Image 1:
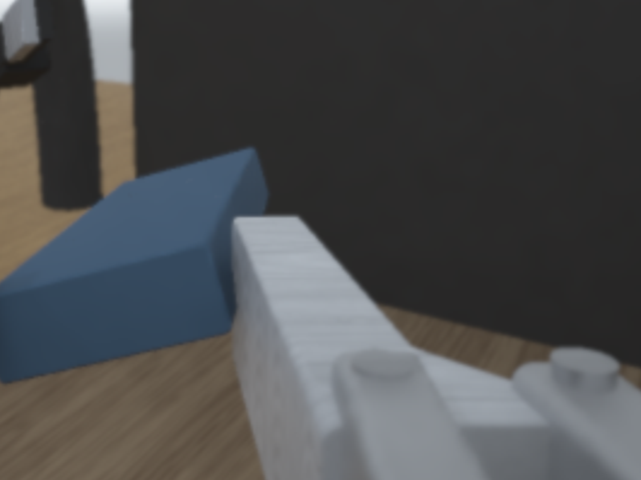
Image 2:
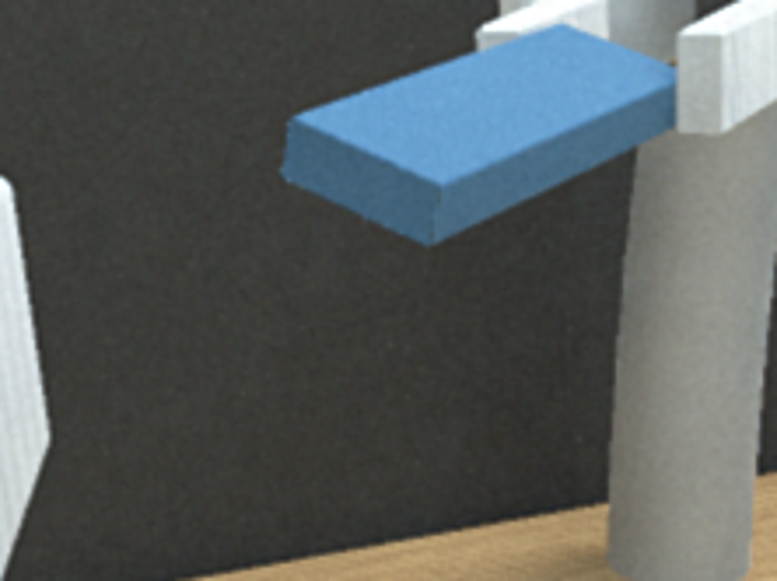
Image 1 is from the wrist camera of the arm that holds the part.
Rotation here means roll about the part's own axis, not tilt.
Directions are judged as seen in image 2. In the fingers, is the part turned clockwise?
yes
